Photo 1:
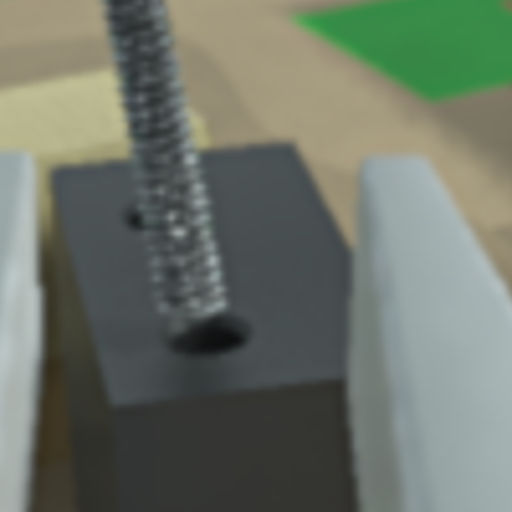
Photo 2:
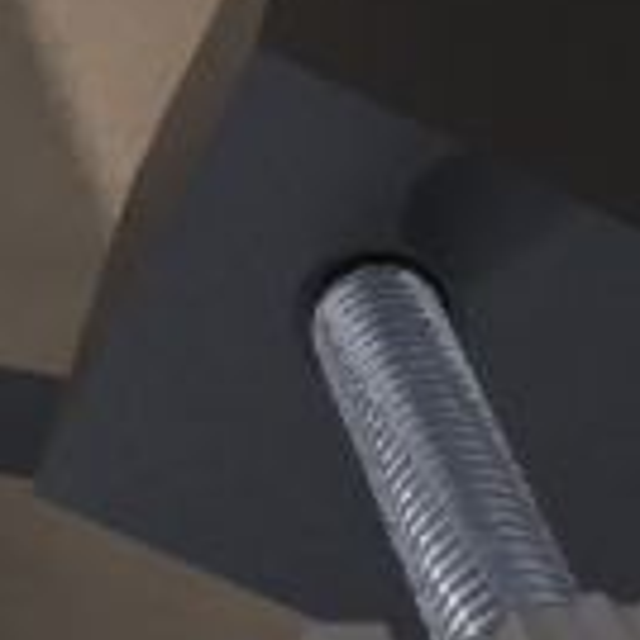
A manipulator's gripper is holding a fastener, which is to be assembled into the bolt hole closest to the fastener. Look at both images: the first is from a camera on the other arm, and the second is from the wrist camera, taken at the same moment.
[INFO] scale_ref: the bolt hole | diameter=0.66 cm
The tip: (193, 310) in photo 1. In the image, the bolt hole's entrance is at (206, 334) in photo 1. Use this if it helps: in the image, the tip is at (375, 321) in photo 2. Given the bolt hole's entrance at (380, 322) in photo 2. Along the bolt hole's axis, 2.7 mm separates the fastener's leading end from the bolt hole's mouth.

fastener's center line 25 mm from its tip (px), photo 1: (138, 26)
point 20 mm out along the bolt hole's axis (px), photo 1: (193, 118)
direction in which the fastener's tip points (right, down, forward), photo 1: [0.18, 0.97, 0.15]
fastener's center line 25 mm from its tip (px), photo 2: (491, 584)
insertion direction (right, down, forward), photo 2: [-0.01, -0.46, 0.89]
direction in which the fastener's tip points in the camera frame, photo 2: [-0.24, -0.46, 0.86]
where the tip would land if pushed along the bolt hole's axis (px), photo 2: (378, 297)
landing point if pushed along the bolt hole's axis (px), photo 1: (195, 339)
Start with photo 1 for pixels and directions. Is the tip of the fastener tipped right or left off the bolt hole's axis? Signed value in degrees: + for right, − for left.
7
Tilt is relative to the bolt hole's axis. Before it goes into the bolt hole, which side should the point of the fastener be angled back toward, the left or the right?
It should be angled back toward the left.
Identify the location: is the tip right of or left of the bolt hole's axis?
left
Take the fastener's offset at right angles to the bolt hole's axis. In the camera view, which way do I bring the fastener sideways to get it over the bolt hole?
To the right
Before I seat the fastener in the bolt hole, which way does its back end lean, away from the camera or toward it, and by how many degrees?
Away from the camera, by 11 degrees.
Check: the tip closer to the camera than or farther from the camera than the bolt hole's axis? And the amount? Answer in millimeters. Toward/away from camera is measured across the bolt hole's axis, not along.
closer, 0.8 mm
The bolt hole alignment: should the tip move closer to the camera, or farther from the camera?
farther
